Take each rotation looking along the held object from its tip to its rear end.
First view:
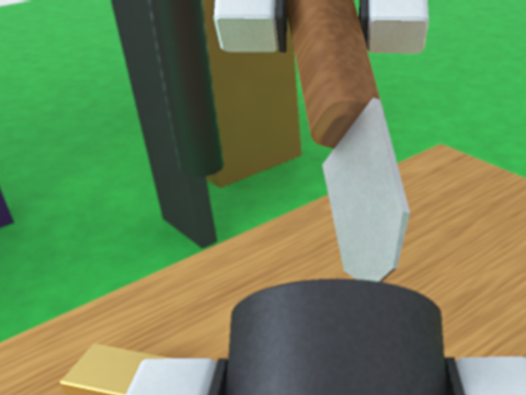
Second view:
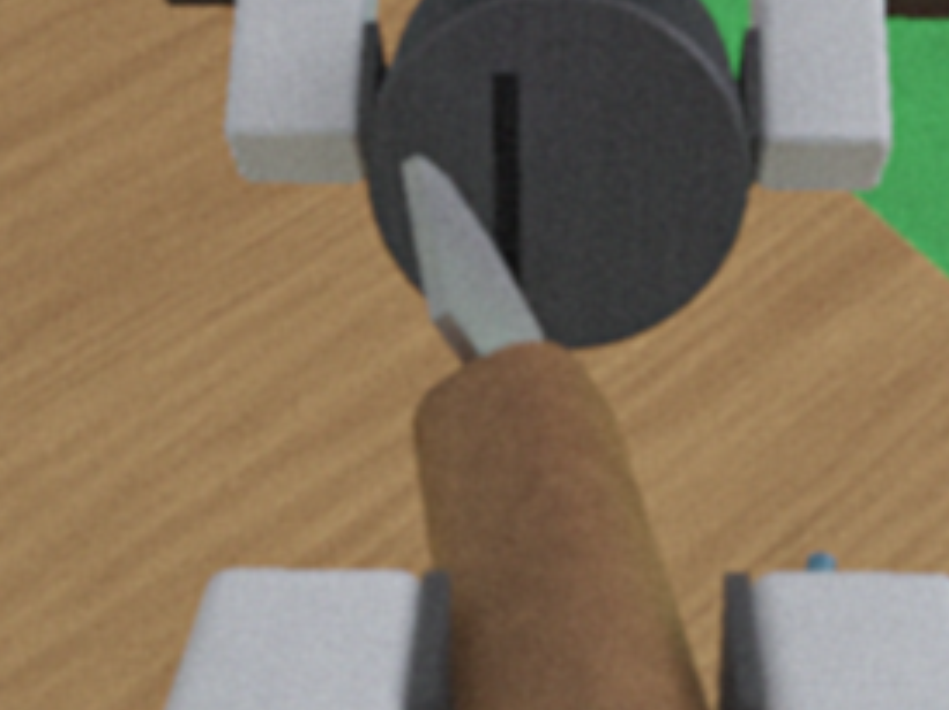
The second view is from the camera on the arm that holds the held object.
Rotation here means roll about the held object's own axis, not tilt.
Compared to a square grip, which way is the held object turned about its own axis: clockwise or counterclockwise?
clockwise

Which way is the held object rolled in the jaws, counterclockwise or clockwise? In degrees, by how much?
clockwise, 29°

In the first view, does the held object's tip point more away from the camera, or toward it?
toward

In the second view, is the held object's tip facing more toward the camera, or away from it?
away
